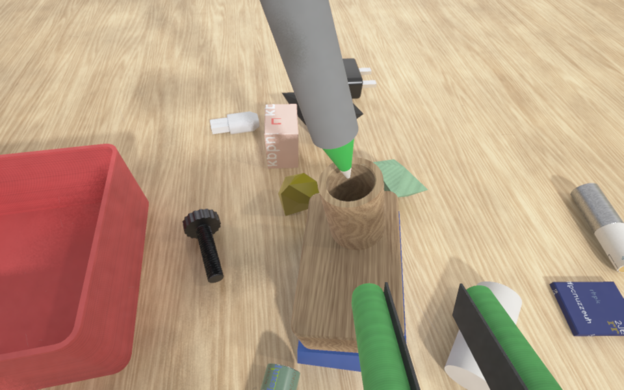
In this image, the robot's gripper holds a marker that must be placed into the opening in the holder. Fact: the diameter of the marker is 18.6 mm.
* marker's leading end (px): (348, 176)
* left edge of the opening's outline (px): (325, 185)
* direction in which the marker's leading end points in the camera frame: [0.28, 0.64, 0.71]
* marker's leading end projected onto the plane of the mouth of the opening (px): (348, 178)
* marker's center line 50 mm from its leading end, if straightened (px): (331, 76)
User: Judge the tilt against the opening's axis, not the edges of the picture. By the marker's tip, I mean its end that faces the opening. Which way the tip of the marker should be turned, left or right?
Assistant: It should be turned to the left.
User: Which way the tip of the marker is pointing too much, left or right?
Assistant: It points too much to the right.
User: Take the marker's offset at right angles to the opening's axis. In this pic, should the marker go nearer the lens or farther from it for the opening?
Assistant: Nearer
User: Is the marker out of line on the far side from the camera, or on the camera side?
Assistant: On the far side from the camera, 1.5 mm.
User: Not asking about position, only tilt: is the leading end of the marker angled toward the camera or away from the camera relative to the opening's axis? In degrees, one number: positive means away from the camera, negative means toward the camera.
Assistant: -3
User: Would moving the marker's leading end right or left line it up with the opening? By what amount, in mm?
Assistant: right, 0.5 mm
